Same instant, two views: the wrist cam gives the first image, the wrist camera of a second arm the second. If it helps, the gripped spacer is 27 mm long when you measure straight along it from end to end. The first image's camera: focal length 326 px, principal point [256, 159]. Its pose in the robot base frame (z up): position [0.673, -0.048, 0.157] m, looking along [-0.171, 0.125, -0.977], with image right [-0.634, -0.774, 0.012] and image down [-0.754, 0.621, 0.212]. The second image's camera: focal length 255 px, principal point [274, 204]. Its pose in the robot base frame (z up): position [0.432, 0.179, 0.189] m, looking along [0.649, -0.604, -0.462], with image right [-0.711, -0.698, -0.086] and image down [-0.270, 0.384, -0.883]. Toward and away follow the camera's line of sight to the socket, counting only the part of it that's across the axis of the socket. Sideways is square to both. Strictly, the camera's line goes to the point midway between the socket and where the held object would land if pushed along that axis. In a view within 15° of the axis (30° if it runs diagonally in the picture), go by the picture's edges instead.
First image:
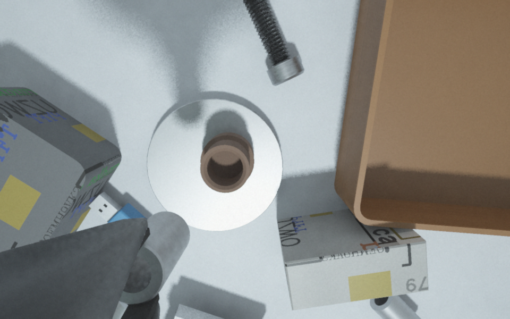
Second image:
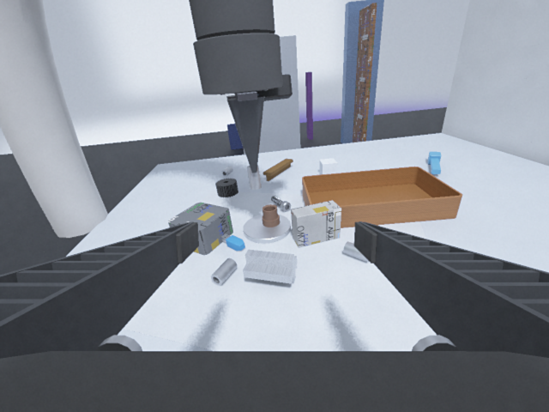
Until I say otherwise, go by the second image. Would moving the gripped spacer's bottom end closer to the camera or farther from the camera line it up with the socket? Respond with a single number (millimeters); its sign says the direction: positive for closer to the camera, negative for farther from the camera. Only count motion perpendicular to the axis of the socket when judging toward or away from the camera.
-11
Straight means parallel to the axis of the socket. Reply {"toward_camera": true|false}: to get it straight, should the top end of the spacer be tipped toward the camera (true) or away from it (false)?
{"toward_camera": true}
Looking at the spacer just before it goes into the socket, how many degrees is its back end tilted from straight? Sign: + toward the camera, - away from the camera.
-7°
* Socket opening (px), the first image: [224, 169]
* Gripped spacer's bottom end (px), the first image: [166, 234]
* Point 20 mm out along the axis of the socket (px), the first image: [220, 183]
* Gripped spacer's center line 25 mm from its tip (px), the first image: [135, 269]
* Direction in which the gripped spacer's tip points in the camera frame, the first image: [0.00, -0.09, 1.00]
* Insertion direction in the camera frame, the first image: [-0.01, -0.21, 0.98]
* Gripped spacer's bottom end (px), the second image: [255, 187]
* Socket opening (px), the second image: [269, 208]
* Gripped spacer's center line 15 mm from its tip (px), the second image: [253, 176]
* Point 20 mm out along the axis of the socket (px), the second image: [268, 194]
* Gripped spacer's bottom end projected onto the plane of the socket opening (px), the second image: [259, 213]
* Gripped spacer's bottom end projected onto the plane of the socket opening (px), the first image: [188, 196]
